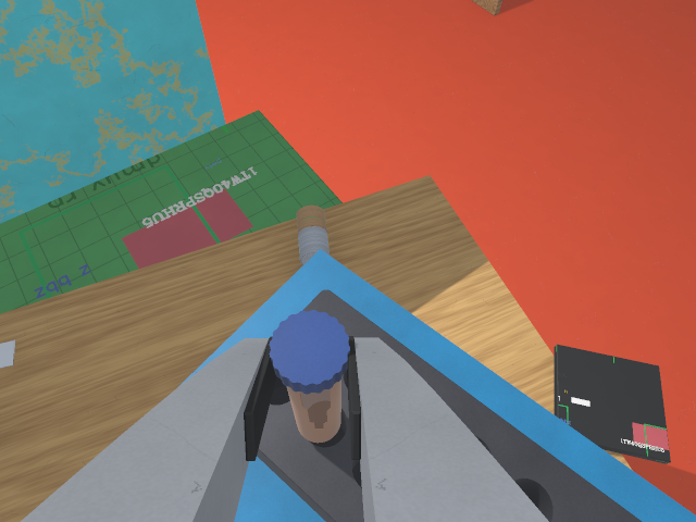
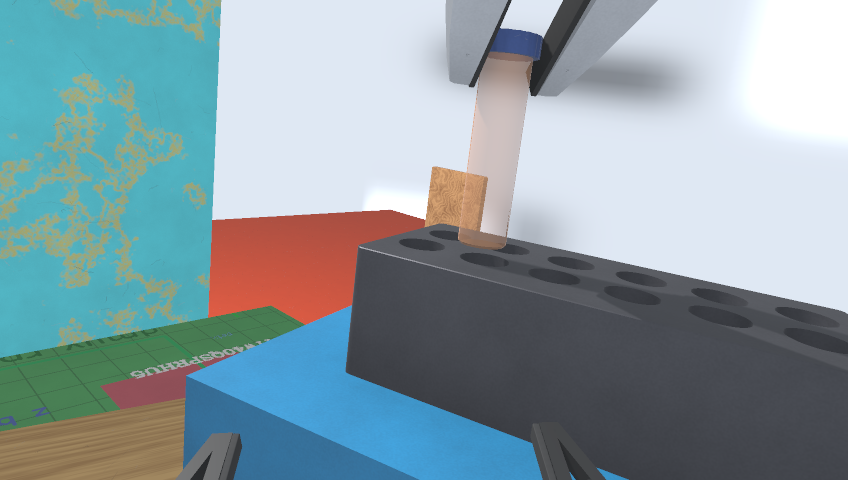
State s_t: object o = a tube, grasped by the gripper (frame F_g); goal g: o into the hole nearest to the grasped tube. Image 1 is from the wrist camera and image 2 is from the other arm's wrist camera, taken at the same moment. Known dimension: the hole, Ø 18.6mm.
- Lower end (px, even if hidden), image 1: (319,420)
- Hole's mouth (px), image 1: (324,423)
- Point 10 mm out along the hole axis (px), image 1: (324,417)
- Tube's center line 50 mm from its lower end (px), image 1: (313,376)
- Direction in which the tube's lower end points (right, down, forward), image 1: [-0.01, 0.55, 0.83]
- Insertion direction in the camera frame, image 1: [-0.02, 0.54, 0.84]
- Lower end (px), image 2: (481,244)
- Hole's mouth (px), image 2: (484,259)
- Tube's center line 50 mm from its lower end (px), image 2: (500,104)
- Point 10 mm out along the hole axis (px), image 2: (488,233)
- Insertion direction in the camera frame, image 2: [-0.12, 0.97, 0.22]
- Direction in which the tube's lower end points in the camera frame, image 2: [-0.11, 0.97, 0.20]
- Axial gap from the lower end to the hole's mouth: 5.8 mm
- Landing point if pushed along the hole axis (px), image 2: (479,259)
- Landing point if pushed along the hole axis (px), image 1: (319,424)
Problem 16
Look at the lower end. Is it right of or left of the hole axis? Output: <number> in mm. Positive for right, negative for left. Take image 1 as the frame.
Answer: -2.2
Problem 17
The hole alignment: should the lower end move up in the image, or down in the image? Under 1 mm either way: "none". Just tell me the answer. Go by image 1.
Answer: none
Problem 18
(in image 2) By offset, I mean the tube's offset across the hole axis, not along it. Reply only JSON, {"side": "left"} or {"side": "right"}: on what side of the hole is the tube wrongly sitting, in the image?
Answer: {"side": "left"}
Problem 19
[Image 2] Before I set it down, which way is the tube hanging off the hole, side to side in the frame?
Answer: Left
